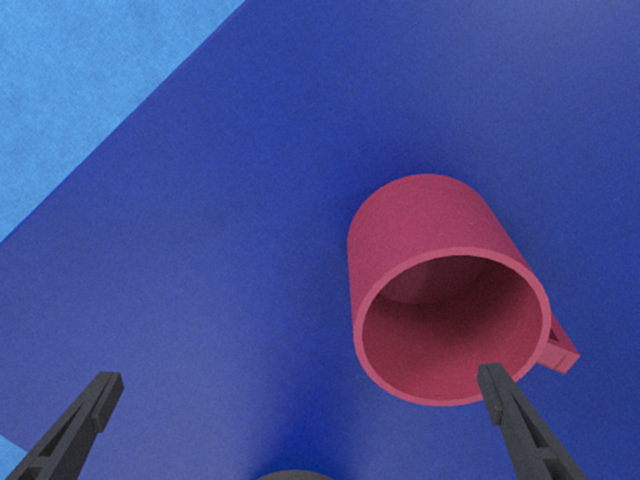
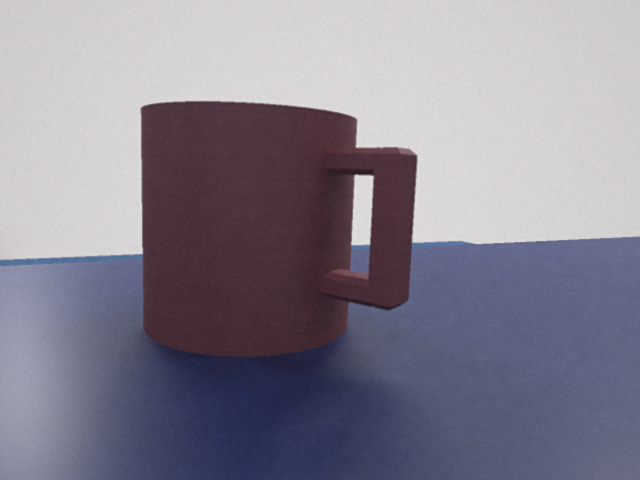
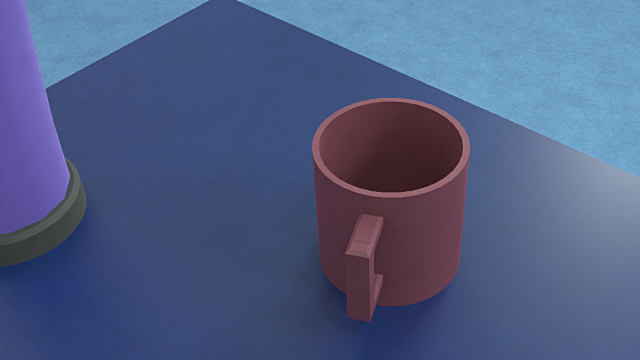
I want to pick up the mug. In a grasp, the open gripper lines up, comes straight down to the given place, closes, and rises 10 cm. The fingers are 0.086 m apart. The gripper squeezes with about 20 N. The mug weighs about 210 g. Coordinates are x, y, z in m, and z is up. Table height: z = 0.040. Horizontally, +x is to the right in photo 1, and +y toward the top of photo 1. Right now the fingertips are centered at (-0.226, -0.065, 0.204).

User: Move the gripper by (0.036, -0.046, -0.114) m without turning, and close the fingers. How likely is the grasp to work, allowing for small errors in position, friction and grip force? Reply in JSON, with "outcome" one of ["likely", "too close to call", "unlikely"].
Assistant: {"outcome": "likely"}

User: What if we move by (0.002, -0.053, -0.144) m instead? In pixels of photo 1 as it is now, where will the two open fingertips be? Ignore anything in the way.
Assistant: (236, 270) and (398, 266)

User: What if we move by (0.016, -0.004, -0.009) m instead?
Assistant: (198, 367) and (527, 359)

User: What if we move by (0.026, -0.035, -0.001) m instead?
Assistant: (240, 476) and (556, 470)

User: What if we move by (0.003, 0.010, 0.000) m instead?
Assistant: (127, 346) and (495, 338)
